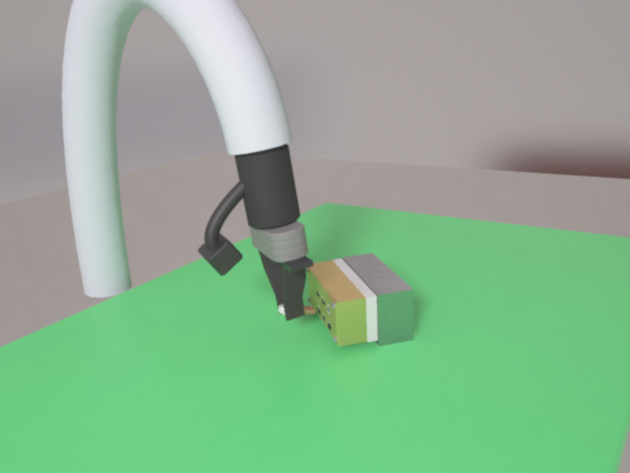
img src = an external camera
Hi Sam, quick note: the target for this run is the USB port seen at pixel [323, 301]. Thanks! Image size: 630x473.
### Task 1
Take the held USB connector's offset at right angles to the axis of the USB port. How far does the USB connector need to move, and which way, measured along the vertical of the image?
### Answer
7.3 mm toward the top
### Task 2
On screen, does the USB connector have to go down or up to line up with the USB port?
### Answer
Up
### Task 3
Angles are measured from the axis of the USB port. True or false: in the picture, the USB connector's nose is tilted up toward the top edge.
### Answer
False
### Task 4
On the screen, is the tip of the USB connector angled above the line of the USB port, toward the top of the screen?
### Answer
No
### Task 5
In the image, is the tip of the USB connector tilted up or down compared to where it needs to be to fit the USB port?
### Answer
down
